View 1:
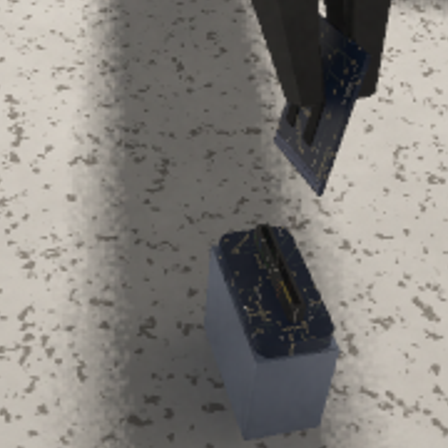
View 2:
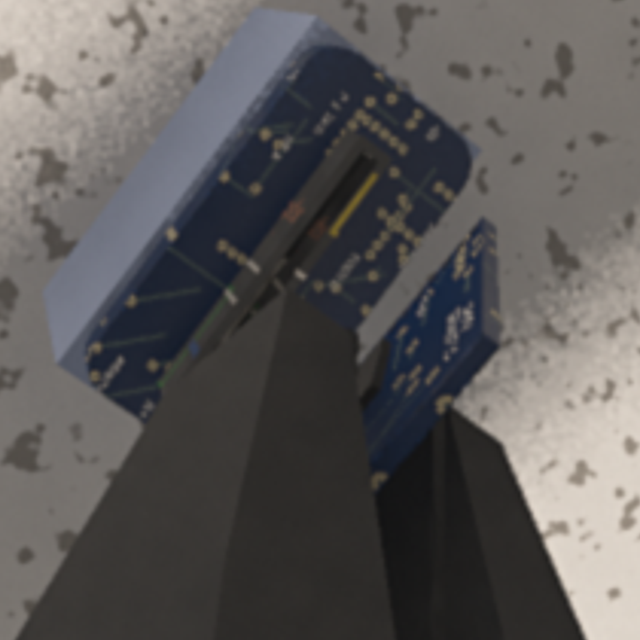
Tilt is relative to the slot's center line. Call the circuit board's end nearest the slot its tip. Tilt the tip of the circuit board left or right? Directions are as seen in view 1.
Right
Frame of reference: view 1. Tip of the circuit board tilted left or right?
Left
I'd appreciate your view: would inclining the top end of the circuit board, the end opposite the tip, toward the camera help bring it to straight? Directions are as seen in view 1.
Yes
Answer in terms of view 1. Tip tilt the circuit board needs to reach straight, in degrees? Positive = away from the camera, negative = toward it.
+18°
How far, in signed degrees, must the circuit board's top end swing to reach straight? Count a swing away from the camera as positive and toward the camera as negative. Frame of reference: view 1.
-18°
